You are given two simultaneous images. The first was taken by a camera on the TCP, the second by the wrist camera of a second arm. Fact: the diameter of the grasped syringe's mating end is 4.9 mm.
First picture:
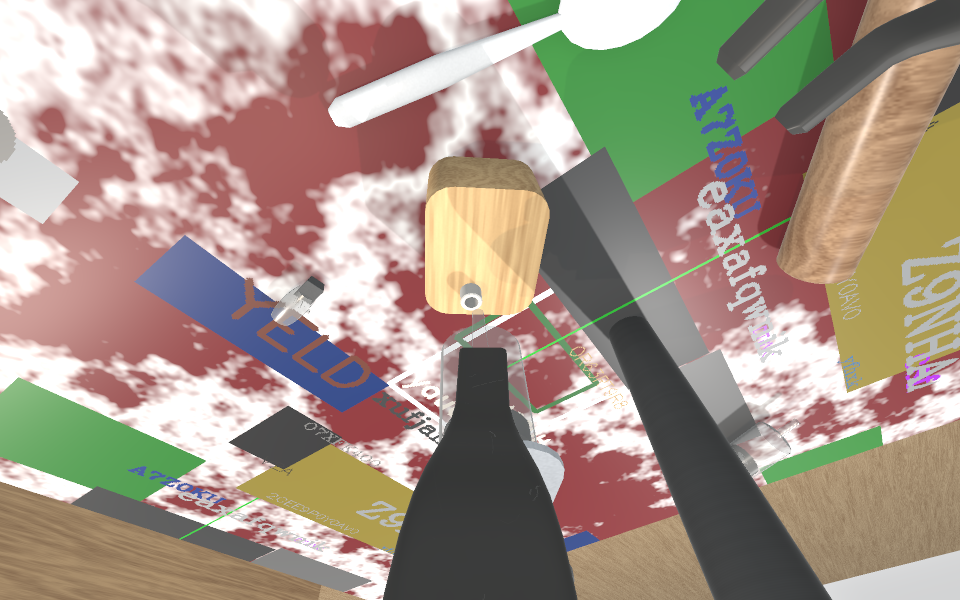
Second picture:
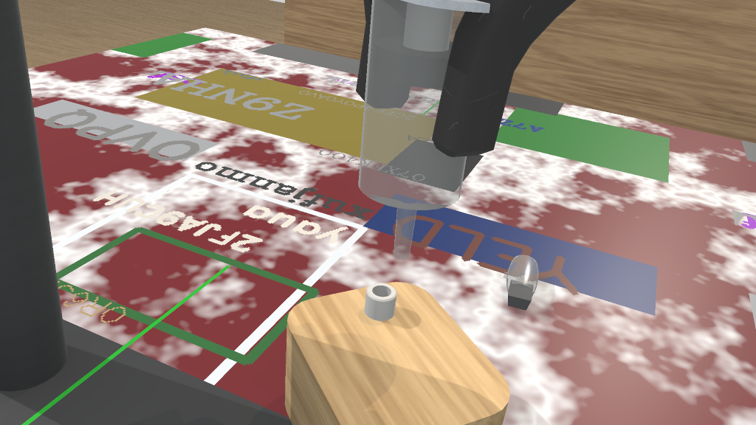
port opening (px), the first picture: (471, 302)
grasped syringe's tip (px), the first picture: (477, 313)
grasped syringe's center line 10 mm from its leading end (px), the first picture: (479, 334)
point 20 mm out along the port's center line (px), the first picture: (474, 338)
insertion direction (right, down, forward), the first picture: [-0.06, -0.61, 0.79]
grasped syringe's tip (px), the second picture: (401, 255)
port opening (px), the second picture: (381, 291)
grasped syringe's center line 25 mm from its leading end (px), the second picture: (412, 161)
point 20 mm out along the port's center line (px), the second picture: (389, 227)
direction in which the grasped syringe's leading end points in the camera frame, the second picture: [-0.08, 0.90, 0.44]
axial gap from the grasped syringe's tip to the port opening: 17.0 mm
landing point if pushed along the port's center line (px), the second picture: (394, 310)
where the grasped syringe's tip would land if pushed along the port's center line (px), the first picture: (475, 283)
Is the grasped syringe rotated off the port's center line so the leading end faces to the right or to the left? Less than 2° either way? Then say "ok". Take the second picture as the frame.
ok
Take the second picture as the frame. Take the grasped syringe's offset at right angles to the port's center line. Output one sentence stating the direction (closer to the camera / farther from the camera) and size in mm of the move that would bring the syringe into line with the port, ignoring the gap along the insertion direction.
Move it 8.0 mm farther from the camera.
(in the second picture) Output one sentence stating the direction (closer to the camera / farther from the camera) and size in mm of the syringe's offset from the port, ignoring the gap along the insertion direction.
The syringe is 8.0 mm closer to the camera.
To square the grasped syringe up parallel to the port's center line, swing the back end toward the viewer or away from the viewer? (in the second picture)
toward
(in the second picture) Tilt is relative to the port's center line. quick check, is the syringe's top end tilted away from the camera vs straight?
yes
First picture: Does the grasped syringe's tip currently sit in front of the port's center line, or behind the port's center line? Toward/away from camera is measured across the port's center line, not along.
in front
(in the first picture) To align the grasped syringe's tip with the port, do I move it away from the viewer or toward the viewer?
away
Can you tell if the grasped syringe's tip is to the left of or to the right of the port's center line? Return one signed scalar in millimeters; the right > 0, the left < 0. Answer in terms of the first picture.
2.0
